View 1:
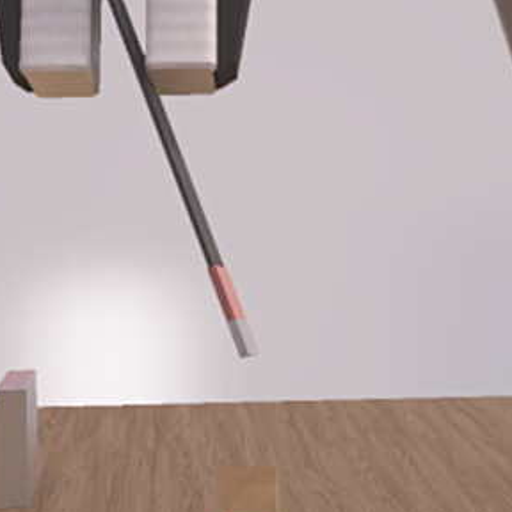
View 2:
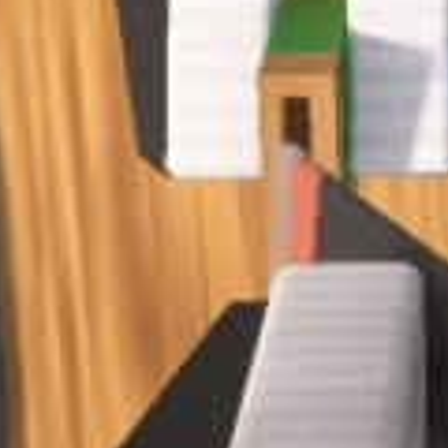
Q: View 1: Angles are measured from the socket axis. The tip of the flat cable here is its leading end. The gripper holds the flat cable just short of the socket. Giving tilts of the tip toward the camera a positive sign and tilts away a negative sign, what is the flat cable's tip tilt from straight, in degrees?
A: -8°
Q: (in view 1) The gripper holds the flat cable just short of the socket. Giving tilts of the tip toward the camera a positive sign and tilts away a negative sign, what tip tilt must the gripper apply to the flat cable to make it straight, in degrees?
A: +8°
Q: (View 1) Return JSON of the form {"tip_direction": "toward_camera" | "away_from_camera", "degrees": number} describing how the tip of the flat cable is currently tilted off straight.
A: {"tip_direction": "away_from_camera", "degrees": 8}
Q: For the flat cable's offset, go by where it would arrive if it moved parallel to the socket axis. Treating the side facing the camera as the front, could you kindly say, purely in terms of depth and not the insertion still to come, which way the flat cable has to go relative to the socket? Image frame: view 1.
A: Toward the back
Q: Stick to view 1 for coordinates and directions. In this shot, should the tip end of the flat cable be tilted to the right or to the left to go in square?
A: It should be tilted to the left.
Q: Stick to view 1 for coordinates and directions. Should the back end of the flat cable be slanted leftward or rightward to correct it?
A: It should be slanted rightward.
